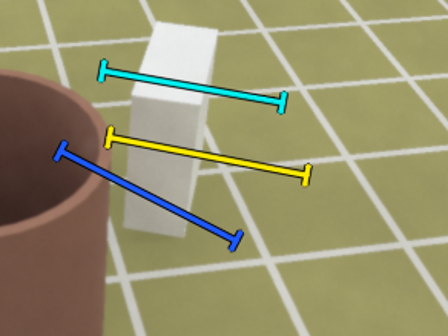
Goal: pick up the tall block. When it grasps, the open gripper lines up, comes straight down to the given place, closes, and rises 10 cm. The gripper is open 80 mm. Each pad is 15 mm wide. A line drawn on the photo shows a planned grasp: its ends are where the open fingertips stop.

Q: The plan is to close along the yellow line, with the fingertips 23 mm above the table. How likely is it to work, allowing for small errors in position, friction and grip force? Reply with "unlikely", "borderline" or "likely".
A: likely
